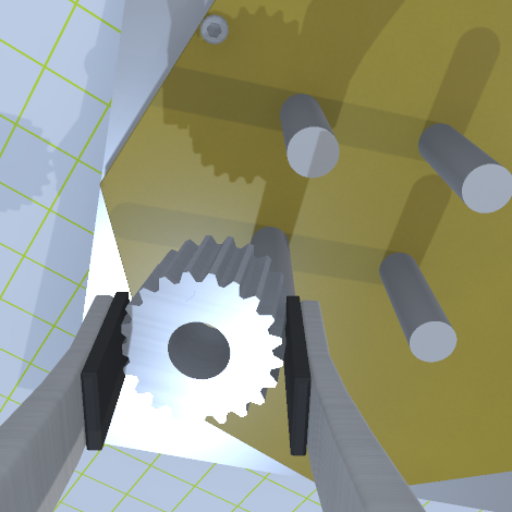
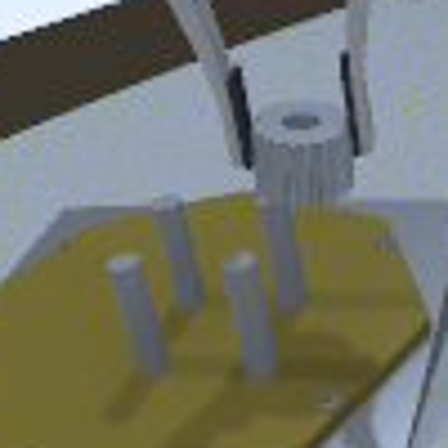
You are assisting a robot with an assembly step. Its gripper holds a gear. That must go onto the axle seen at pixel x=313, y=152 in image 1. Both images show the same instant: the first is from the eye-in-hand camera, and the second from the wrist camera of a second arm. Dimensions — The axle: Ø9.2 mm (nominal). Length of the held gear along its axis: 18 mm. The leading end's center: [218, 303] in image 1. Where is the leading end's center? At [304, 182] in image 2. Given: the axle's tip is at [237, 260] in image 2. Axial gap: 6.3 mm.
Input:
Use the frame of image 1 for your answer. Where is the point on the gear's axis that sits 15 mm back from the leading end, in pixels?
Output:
[202, 341]
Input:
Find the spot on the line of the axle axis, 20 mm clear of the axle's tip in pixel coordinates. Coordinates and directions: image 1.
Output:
[324, 186]
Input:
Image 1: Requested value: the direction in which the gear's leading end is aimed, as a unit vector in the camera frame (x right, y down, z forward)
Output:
[0.13, -0.30, 0.94]
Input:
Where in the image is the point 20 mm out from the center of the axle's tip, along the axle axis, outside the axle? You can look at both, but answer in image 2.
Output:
[221, 190]
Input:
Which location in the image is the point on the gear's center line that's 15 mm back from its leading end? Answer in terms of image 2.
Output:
[301, 133]
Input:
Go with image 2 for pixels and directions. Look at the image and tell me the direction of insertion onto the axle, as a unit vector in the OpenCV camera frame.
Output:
[0.20, 0.77, 0.61]
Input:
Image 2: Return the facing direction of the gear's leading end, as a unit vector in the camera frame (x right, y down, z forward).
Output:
[0.09, 0.73, 0.68]
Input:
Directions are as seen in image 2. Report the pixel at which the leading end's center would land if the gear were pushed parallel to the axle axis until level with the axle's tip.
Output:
[308, 203]
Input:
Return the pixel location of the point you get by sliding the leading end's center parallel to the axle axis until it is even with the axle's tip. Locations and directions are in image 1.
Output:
[220, 288]
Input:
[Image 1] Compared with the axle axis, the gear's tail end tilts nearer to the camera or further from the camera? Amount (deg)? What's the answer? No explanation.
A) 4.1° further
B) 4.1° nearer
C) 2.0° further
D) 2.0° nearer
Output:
B
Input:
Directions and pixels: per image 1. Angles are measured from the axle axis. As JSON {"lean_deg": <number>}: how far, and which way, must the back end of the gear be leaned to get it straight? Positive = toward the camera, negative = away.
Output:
{"lean_deg": -4.1}
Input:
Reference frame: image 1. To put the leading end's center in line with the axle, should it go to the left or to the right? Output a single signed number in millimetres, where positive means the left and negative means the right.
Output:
-18
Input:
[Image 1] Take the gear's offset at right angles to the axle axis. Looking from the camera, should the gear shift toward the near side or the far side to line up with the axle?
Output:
Near side
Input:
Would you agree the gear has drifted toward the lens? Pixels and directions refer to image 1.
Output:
No
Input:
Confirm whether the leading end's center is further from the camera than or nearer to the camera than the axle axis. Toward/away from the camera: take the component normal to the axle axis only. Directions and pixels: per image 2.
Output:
further
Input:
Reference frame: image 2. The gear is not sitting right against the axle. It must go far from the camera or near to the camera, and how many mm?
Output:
Near to the camera, by 24 mm.
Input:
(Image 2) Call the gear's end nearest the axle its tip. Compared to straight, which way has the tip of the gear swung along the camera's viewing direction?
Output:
Away from the camera
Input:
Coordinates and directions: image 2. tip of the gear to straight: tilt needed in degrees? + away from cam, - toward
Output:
-4.9°
